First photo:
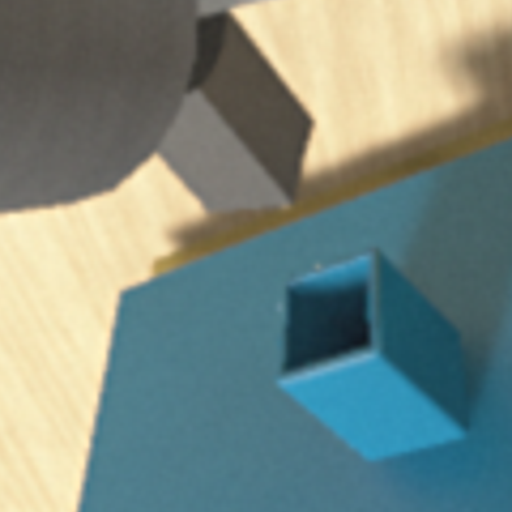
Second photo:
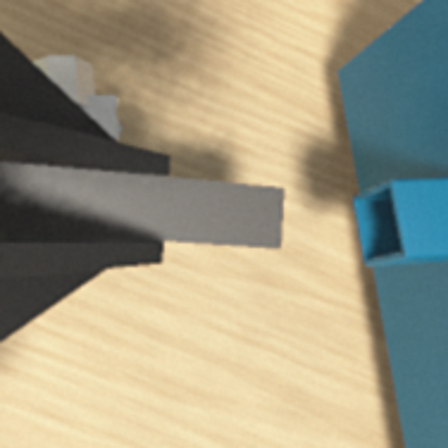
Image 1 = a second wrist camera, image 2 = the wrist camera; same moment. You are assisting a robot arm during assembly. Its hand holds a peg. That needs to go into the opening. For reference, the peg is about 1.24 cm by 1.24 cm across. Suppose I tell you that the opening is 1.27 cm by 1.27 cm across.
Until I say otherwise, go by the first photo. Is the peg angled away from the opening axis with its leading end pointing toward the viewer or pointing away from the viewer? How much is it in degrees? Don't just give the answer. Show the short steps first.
Leading end at (264, 169)
10 mm back along its center line: (222, 118)
If it were straight, that would be at (214, 121)
The difference has a component of 3.4 px toward the viewer
At about 4.53 px/mm, that's 3.4 / 4.53 = 0.8 mm
Its tail end leans asin(0.8 / 10) = 5° that way, so its leading end points away from the viewer
Answer: away, 5°
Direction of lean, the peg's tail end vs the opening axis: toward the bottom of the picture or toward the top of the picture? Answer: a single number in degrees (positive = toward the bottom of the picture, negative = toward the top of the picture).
-5
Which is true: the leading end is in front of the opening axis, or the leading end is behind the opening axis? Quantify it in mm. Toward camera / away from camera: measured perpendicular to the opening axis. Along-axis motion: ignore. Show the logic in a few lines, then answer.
The first photo: leading end at (264, 169), opening at (326, 313)
The second photo: leading end at (271, 217), opening at (376, 224)
Let g be the gap along the axis, d the offset away from the first photo's camera, and s the offset downward in the first photo
s ≈ -7.8 mm
In the first photo it looks 16.4 mm out along the axis: 0.73 g + 0.68 d + 0.02 s = 16.4
In the second photo it looks -2.6 mm across the axis (down is positive): 0.74 d + 0.68 s = -2.6
Solving: g = 19.3 mm, d = 3.7 mm
Answer: behind, 3.7 mm
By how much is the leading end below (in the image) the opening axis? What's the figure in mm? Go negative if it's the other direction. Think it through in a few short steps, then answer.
Leading end at (264, 169), opening at (326, 313)
Gap along the axis ≈ 19.3 mm
Pushed straight in, it lands at (351, 253)
Its miss has a component of 60.9 px toward the top of the picture
Scale that way ≈ 7.8 px/mm
Offset = 60.9 / 7.8 = 7.8 mm
Answer: -7.8
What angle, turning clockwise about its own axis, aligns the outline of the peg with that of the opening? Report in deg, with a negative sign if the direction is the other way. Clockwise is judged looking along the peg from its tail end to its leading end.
-13
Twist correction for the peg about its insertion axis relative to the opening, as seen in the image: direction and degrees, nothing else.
counterclockwise 13°
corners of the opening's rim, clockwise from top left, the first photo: (288, 284), (368, 256), (369, 345), (283, 372)
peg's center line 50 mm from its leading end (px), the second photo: (30, 198)
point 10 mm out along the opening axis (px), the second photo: (332, 226)
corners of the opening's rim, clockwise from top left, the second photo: (355, 200), (389, 187), (401, 251), (365, 259)
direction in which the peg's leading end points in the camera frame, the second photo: [0.98, 0.09, 0.20]
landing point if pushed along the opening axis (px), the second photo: (353, 213)
